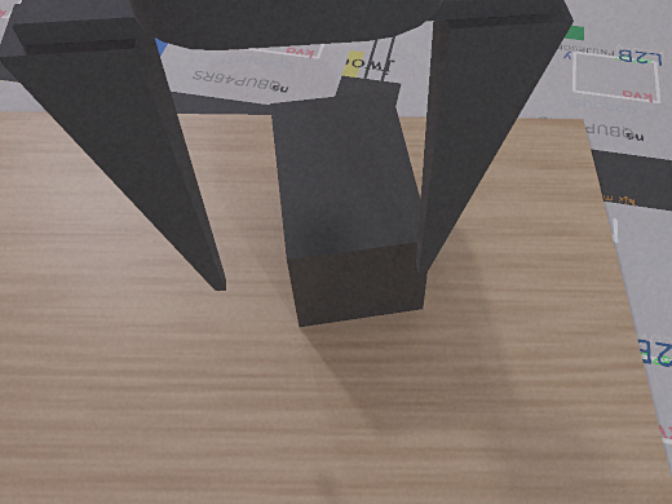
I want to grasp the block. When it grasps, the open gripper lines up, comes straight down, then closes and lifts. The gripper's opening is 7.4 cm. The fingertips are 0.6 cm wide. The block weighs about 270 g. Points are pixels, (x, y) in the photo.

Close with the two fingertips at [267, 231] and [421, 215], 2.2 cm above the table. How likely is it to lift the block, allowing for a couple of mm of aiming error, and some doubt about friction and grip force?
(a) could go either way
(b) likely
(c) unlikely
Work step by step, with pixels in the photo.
Way in: clear.
The fingers overlap it by 3.4 cm from their tips.
Width at the pads: 5.8 cm
Once gripped, the pads press on it head-on.
Weight: about 270 g
Center of mass: [346, 206], 0.6 cm horizontally from the middle of where it's gripped
The pads can hold that.
Answer: b
